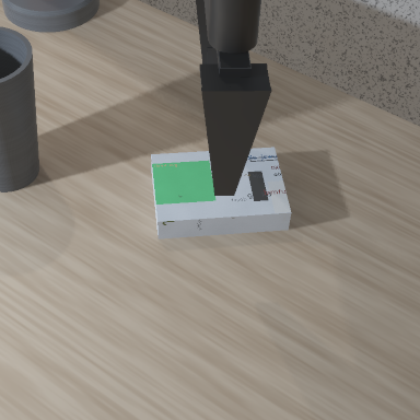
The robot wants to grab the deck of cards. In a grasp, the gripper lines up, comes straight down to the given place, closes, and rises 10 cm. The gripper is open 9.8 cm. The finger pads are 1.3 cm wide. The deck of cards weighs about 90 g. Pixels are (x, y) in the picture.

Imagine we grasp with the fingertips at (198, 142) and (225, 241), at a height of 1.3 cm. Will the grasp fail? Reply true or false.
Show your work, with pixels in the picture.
Way in: clear.
The fingers overlap it by 0.6 cm from their tips.
Width at the pads: 6.6 cm
Once gripped, the pads press on it head-on.
Weight: about 90 g
Center of mass: (218, 191), 0.6 cm horizontally from the middle of where it's gripped
The pads can hold that.
Answer: false
